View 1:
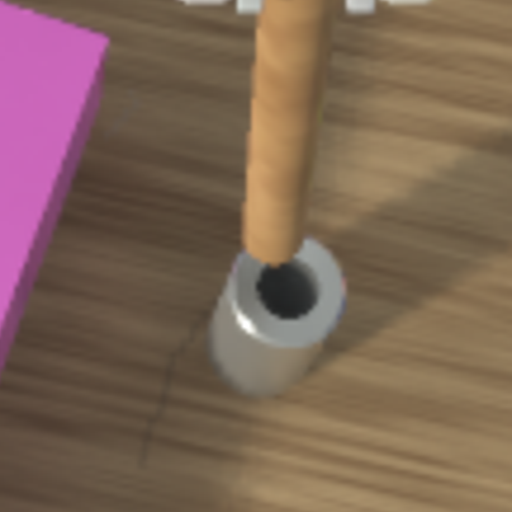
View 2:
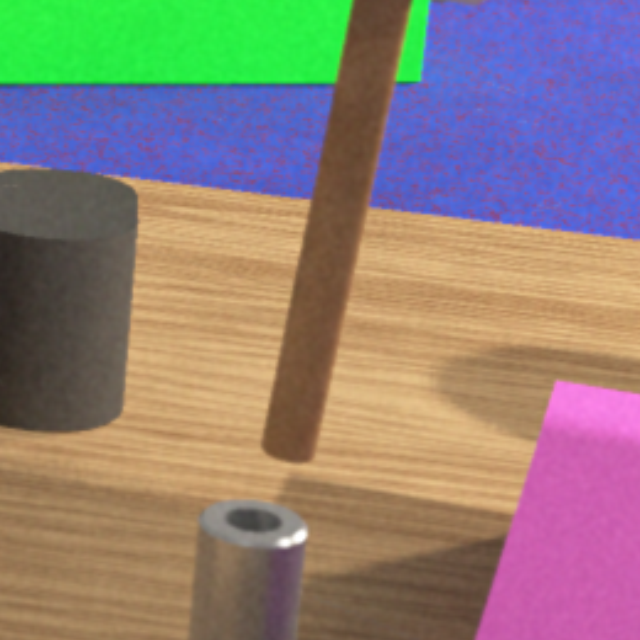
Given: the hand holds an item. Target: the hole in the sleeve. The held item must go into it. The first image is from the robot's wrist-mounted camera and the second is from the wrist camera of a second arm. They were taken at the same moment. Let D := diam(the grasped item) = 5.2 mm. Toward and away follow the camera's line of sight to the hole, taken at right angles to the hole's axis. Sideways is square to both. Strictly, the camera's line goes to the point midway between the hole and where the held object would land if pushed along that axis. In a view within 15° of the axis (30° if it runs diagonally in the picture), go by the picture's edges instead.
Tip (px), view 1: (273, 235)
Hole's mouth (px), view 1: (288, 288)
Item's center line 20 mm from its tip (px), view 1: (284, 136)
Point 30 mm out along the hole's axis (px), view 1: (342, 185)
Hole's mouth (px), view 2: (253, 520)
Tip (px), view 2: (287, 449)
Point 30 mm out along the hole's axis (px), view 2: (282, 219)
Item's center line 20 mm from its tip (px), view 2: (328, 255)
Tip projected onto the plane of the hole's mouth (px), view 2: (279, 531)
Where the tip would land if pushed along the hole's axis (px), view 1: (262, 261)
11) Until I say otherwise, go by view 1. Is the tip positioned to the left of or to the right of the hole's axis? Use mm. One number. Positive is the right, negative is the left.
-3.1
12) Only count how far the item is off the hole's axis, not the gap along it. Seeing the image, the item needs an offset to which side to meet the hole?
The right
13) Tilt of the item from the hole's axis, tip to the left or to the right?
Right
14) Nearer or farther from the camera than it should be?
farther
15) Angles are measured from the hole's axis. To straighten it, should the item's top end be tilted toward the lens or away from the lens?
Toward the lens, 3 degrees.
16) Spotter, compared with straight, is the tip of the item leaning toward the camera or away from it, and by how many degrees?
Toward the camera, 3°
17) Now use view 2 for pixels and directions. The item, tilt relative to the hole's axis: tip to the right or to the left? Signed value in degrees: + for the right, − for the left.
-5
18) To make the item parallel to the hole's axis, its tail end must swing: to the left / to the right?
Left
